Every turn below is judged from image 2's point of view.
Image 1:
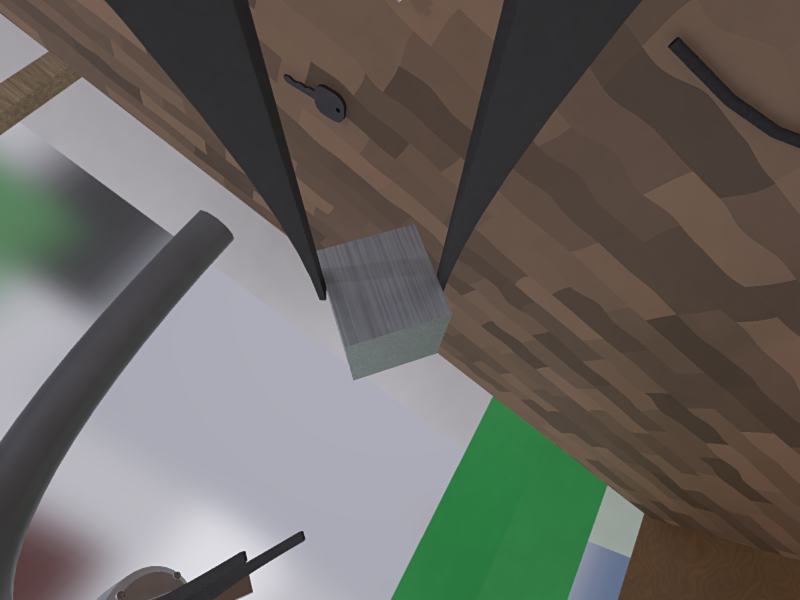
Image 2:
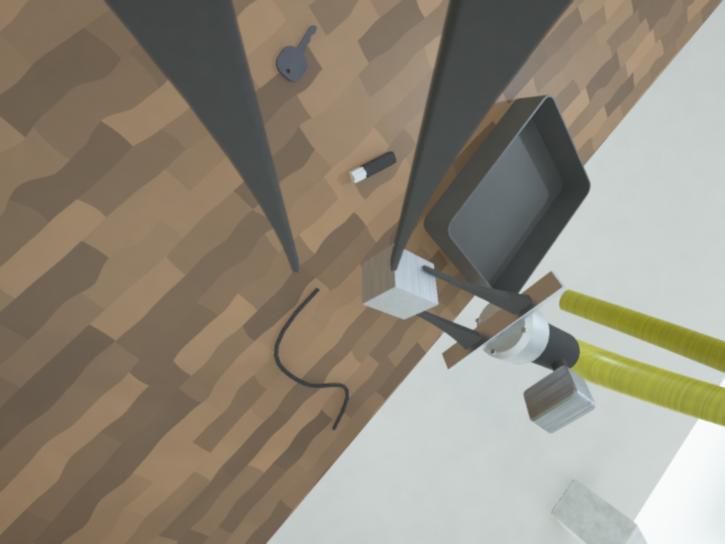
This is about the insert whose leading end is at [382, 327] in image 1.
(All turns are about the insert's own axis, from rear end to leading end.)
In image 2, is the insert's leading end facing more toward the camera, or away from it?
toward
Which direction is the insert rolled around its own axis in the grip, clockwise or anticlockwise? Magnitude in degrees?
17 degrees clockwise
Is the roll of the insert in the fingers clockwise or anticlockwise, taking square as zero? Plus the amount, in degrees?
17 degrees clockwise
